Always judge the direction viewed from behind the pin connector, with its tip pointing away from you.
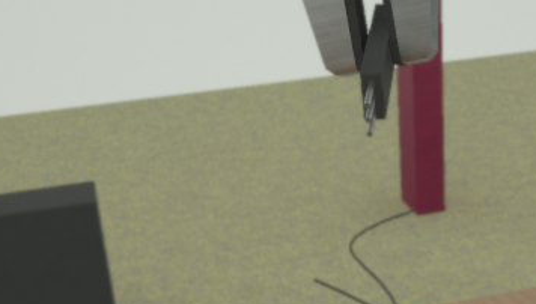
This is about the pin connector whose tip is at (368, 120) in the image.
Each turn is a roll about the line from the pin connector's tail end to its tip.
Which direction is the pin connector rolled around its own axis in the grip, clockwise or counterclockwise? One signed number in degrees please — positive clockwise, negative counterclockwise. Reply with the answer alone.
-11
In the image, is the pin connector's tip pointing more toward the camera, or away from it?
toward
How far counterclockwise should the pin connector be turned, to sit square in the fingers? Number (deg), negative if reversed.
-11
